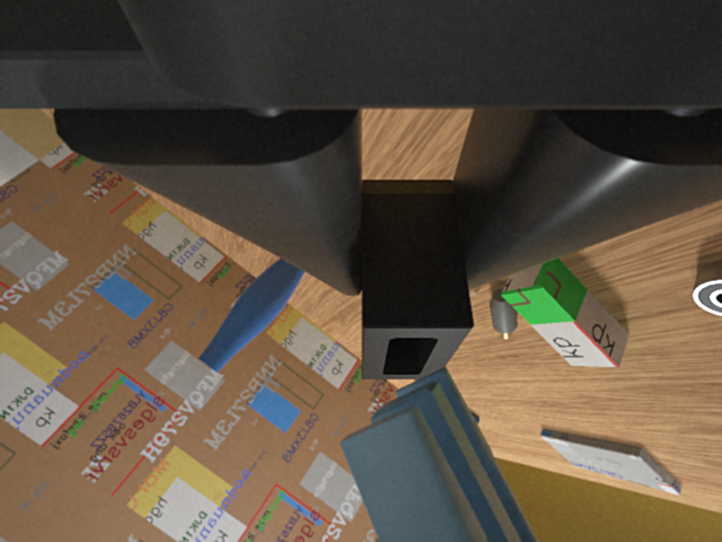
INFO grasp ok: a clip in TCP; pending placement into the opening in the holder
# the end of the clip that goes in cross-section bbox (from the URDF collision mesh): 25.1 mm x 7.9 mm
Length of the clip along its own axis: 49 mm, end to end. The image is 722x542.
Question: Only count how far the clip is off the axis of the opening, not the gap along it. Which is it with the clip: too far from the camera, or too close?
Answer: Too close to the camera, 31 mm.

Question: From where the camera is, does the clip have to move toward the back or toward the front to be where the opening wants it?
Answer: back

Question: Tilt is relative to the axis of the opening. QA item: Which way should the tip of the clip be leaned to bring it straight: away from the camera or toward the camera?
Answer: The tip should be leaned 18.0° away from the camera.

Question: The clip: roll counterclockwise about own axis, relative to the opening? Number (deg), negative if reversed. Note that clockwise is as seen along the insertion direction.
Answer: 26.1

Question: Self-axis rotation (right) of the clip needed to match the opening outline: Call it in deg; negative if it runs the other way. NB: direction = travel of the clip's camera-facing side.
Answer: 26.1

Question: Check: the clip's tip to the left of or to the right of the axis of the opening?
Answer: left

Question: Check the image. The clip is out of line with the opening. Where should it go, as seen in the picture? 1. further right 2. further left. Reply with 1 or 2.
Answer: 1

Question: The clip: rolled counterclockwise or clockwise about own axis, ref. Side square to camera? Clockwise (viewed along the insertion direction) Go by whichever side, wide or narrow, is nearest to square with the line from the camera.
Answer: counterclockwise

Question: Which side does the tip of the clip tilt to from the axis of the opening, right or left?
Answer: left

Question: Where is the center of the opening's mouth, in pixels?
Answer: [406, 359]

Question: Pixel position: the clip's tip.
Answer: [403, 396]

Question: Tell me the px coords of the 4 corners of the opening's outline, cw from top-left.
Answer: [389, 337], [439, 337], [419, 375], [382, 375]

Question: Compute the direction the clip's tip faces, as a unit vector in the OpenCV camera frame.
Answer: [-0.44, -0.87, 0.22]

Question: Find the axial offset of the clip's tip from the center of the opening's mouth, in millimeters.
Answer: 13 mm

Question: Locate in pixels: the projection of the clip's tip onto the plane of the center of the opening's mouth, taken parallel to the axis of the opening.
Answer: [398, 294]
